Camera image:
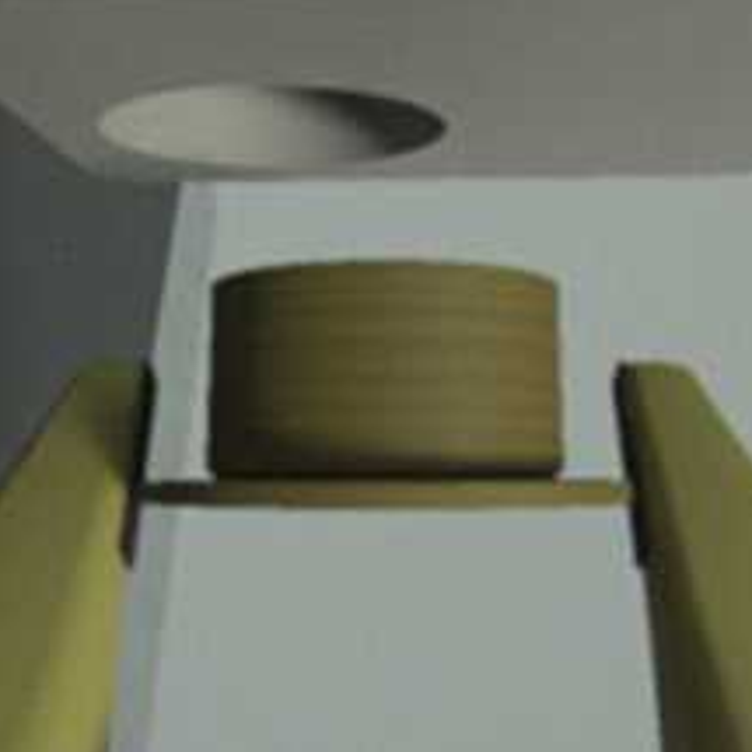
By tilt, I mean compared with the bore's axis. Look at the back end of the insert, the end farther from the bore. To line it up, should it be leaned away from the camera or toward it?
Away
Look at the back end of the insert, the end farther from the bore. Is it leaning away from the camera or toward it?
Toward it
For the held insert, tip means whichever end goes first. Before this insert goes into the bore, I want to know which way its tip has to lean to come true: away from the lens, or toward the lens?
Toward the lens
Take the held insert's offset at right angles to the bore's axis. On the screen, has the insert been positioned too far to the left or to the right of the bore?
It has been positioned too far to the right.
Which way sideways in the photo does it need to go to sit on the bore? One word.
left
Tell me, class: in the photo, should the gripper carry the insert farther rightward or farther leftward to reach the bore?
It should carry it farther leftward.
